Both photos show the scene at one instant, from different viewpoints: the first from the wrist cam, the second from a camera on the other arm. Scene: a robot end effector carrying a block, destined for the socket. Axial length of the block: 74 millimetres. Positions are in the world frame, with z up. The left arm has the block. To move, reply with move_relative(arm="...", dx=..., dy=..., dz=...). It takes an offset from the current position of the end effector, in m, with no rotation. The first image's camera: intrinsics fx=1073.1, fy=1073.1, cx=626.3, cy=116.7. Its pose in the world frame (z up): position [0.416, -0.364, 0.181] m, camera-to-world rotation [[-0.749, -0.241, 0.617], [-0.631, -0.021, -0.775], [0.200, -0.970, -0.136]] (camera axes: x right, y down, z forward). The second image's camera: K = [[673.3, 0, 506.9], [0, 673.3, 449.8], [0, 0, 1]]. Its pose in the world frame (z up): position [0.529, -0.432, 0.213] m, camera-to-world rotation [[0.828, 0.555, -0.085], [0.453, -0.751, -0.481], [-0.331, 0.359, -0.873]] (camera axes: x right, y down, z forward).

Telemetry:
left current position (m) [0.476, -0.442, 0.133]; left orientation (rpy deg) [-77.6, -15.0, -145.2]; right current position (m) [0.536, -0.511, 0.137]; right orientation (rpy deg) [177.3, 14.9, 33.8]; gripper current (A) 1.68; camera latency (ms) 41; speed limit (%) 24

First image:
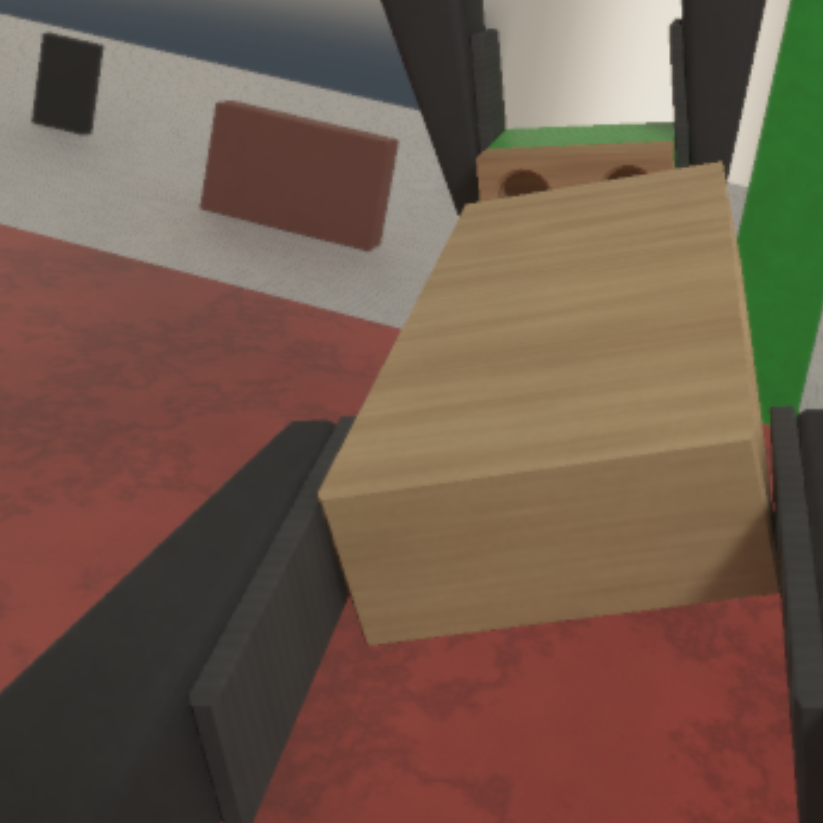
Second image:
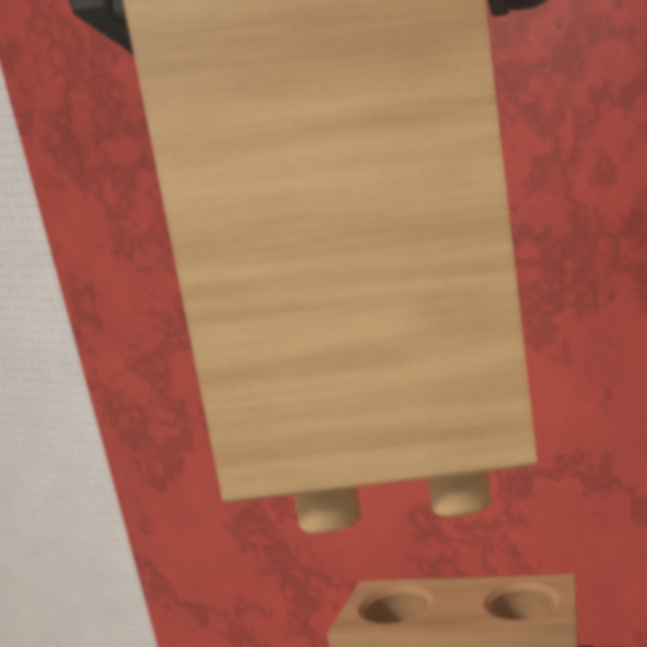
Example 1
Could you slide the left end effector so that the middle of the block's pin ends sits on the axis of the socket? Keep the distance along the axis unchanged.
move_relative(arm="left", dx=0.005, dy=0.004, dz=-0.002)
